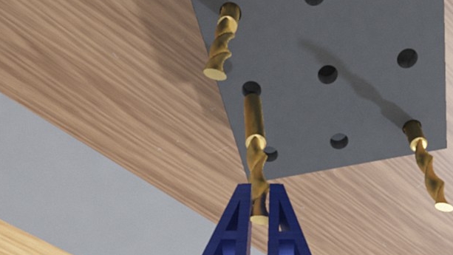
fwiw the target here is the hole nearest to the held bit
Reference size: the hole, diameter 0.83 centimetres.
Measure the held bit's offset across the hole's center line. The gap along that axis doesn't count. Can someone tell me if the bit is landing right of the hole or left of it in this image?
It's landing right of it.
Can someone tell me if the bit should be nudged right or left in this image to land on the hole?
It should be nudged left.
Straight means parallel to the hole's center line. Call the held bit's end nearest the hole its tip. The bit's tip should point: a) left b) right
b
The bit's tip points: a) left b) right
a
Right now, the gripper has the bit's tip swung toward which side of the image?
Left
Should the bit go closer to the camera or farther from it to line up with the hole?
Farther
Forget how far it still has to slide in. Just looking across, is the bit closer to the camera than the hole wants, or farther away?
closer
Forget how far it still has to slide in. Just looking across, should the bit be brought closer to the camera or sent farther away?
farther away
